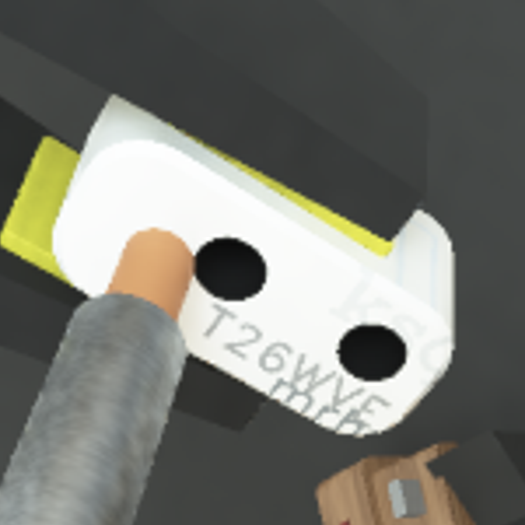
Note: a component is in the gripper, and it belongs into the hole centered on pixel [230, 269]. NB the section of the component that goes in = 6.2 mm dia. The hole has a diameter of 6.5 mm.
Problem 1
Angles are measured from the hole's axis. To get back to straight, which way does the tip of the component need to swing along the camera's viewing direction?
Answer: Away from the camera
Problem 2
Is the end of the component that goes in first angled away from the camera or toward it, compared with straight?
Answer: toward
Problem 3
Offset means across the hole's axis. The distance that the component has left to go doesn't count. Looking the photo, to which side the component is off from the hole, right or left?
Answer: Left
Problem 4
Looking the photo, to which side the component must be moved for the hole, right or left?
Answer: Right
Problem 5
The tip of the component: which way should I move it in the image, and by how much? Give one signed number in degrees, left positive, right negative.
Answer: 3°
